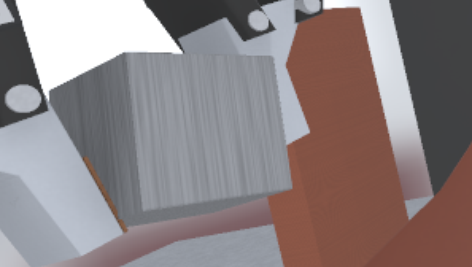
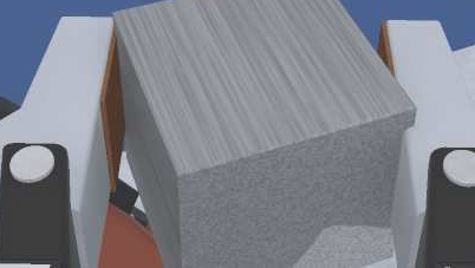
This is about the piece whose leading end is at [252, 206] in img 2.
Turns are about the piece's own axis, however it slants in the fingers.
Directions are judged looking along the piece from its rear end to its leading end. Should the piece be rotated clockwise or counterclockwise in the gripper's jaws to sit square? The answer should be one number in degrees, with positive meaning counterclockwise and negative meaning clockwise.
-21
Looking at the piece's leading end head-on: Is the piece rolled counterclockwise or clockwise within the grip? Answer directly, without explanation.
clockwise
